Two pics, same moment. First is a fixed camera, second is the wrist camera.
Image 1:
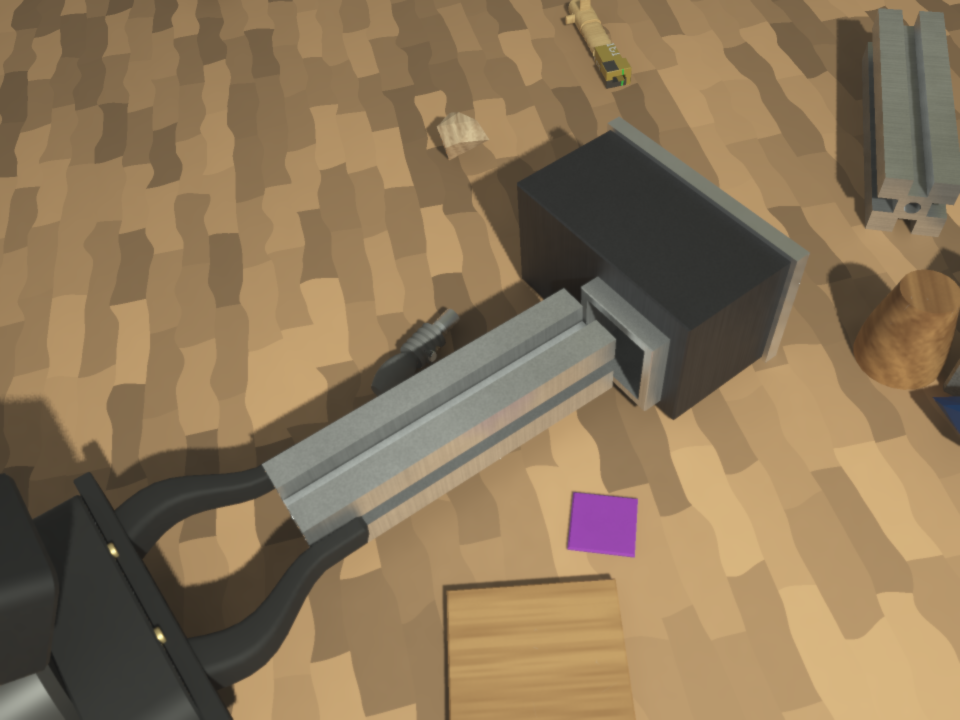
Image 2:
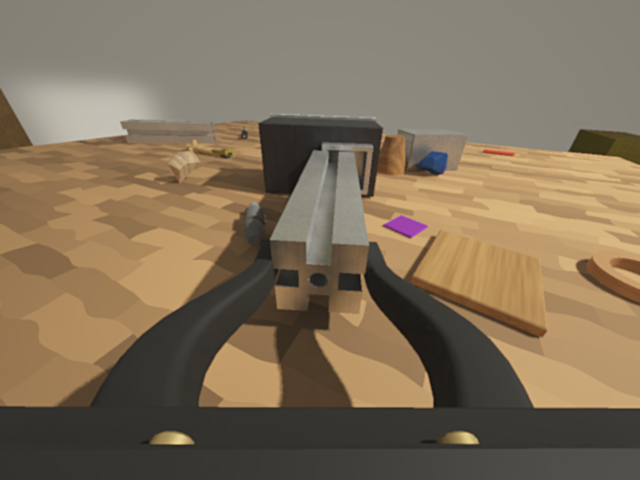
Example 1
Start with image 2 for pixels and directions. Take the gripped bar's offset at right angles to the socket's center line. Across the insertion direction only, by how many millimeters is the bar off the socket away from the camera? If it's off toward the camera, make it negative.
-1 mm
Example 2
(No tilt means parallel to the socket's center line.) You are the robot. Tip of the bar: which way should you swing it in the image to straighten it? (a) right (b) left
b
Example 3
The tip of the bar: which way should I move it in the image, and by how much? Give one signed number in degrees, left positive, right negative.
2°
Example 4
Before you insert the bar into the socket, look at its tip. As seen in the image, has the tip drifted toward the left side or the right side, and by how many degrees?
The right side, 2 degrees
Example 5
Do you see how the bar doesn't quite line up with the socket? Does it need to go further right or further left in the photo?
It needs to go further right.
